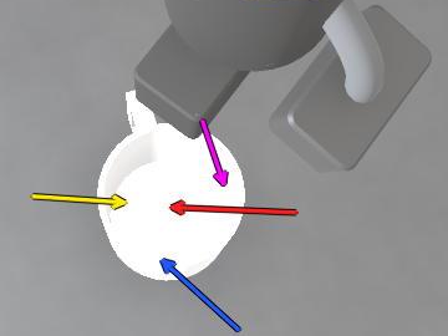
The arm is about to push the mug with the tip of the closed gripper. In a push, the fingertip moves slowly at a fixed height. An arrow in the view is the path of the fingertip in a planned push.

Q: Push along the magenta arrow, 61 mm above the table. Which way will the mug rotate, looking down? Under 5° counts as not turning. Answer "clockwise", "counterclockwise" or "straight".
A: clockwise
